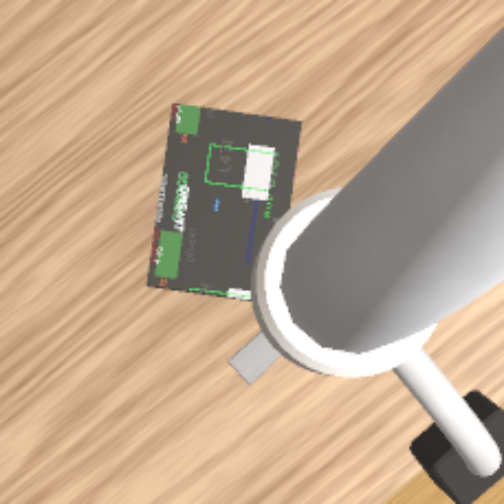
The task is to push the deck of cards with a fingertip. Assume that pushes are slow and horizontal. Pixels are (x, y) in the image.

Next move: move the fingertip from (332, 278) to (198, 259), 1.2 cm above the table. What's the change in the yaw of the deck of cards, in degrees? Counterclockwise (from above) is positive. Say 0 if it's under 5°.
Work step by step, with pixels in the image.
In the image, it goes mostly left.
The center of mass is at (224, 204).
The push's line passes below the center of mass.
Pushing left, below the center of mass, turns it clockwise.
Answer: -42
